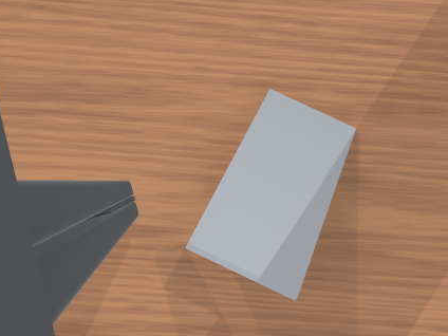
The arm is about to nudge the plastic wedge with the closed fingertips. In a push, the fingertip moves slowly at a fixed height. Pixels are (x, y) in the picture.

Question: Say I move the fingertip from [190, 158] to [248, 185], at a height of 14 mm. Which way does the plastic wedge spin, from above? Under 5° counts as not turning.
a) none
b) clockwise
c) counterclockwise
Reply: a
